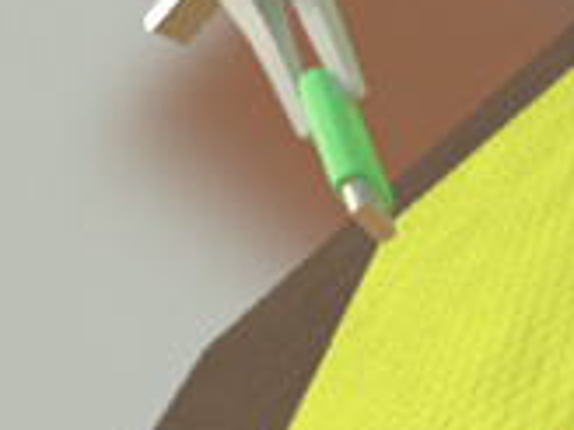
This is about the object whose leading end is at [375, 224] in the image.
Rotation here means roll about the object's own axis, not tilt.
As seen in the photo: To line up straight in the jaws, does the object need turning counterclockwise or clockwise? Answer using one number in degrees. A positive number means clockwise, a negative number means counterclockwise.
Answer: -18
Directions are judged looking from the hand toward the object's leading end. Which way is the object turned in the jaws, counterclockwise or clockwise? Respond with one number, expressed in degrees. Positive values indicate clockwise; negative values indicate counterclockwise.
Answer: -18
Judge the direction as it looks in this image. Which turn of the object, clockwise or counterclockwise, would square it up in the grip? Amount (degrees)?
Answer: counterclockwise, 18°
